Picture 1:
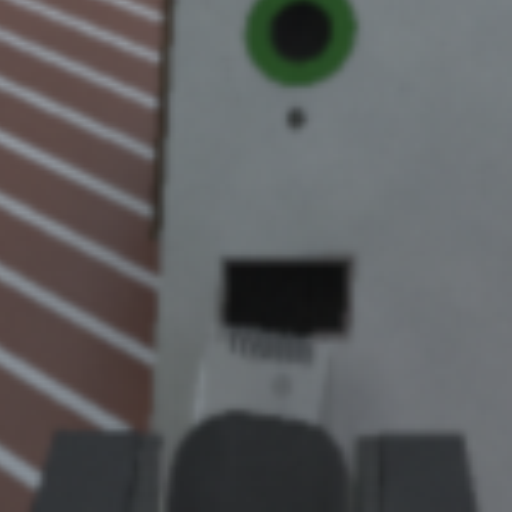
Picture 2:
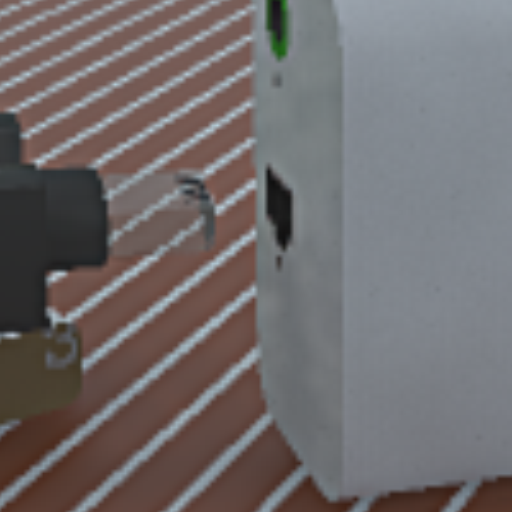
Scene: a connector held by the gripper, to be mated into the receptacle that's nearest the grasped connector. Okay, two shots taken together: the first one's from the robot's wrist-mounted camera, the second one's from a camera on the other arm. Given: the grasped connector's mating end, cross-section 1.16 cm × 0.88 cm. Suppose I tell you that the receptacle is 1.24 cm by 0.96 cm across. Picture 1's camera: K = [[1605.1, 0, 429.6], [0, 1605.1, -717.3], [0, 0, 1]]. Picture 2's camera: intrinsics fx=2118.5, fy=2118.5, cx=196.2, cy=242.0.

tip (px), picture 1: (264,366)
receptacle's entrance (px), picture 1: (286,297)
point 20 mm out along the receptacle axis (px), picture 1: (291,441)
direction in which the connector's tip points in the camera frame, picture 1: [-0.07, 0.02, 1.00]
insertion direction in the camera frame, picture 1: [-0.11, 0.00, 0.99]
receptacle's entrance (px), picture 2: (279,204)
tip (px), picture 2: (206,208)
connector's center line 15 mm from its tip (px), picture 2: (100,216)
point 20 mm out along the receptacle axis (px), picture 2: (140,220)
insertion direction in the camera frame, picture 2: [0.97, -0.11, 0.22]
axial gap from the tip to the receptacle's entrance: 9.9 mm
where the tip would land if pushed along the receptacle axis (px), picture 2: (275,200)
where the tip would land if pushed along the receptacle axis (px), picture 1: (263,299)
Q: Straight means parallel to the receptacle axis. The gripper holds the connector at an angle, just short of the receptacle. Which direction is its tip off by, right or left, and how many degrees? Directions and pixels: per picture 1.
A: Right, 3 degrees
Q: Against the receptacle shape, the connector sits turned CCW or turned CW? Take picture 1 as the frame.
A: CW
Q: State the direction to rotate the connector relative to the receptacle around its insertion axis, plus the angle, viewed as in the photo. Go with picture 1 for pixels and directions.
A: counterclockwise, 8°
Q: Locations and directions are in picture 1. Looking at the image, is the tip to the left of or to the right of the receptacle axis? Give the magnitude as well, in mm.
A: 2.3 mm left
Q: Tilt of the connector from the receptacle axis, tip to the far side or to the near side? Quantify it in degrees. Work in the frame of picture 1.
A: 1 degree to the far side
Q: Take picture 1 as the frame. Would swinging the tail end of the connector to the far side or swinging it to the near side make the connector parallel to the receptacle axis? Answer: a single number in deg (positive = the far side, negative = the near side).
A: 1
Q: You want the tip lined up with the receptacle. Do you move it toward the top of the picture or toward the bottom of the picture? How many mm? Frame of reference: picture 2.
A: 0.6 mm down
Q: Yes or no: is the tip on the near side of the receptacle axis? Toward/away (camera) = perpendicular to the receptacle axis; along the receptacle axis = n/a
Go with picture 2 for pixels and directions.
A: no
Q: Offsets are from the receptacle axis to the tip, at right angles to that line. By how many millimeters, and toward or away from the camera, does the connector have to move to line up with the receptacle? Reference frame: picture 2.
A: 2.2 mm toward the camera.
